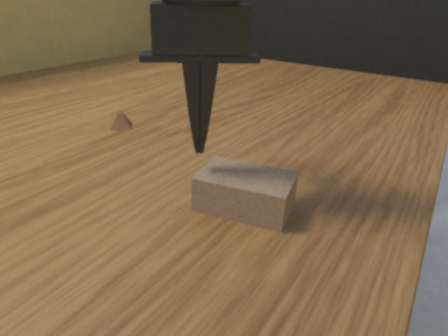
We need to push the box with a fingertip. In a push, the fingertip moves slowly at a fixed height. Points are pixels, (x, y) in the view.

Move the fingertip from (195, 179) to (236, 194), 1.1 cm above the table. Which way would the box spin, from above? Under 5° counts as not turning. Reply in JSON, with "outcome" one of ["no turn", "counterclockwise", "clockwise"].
{"outcome": "no turn"}
